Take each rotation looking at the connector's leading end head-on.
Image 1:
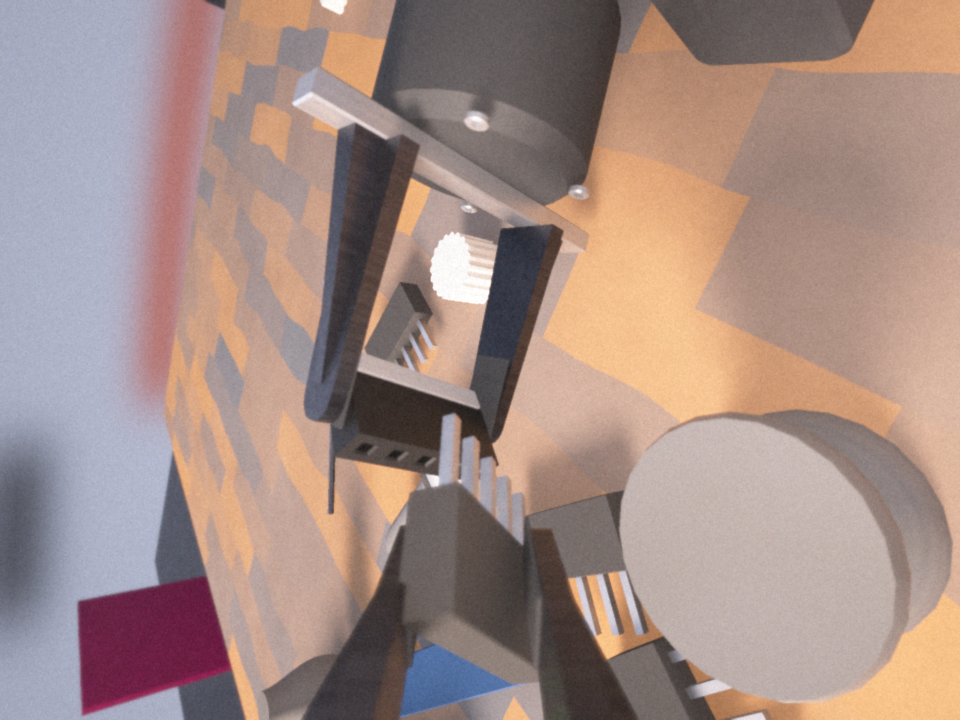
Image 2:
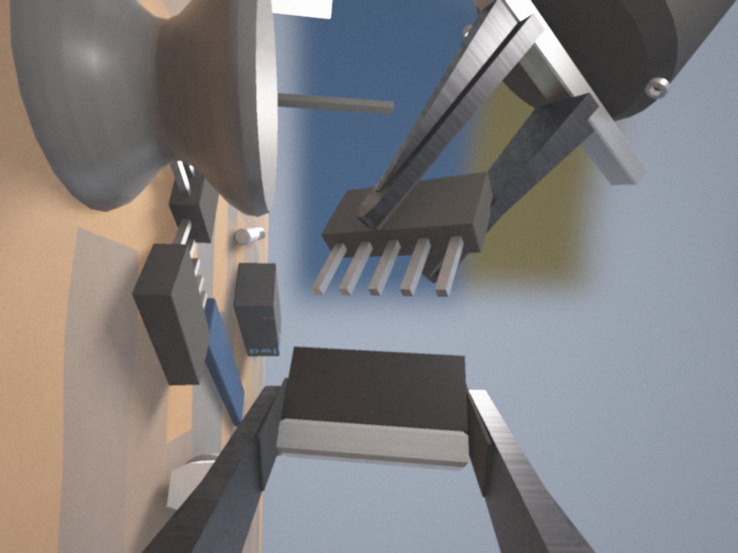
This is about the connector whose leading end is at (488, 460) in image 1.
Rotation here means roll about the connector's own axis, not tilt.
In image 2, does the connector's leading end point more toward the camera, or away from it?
toward
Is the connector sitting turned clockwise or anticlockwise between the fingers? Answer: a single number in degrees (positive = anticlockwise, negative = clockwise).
-26
